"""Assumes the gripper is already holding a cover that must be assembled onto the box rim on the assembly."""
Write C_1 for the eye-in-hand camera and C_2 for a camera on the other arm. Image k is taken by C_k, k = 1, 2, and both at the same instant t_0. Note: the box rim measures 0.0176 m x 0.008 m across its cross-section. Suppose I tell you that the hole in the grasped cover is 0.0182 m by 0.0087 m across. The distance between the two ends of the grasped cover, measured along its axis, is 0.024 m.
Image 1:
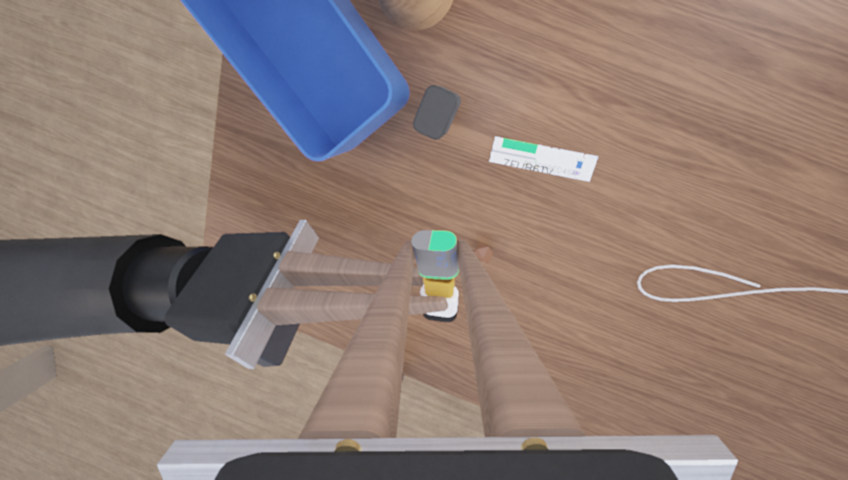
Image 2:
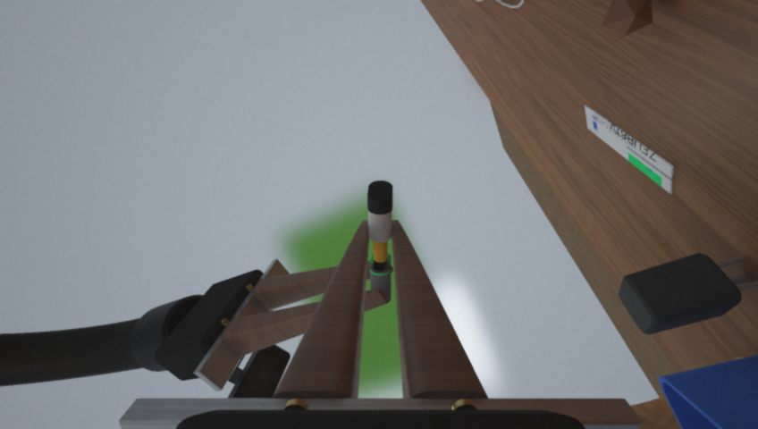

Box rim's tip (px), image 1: (438, 276)
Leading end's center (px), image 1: (438, 269)
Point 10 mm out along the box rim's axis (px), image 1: (438, 266)
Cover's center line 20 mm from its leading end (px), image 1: (434, 245)
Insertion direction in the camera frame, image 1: [0.04, 0.64, 0.77]
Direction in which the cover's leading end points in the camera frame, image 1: [0.13, 0.66, 0.74]
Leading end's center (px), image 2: (380, 261)
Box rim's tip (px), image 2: (380, 252)
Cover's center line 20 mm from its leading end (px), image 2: (381, 287)
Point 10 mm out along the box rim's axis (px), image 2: (380, 264)
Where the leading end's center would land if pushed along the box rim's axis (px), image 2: (380, 252)
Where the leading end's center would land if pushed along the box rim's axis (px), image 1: (438, 276)
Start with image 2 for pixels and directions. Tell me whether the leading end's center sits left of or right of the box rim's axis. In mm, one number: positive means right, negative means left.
0.0
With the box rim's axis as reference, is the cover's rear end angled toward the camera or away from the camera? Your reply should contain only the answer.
Toward
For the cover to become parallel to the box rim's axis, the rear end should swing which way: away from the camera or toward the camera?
Away
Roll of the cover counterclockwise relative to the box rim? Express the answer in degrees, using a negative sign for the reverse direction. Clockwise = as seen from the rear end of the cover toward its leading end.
0
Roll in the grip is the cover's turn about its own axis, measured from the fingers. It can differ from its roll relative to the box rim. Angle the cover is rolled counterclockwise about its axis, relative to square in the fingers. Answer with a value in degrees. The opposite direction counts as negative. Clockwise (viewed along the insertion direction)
-10
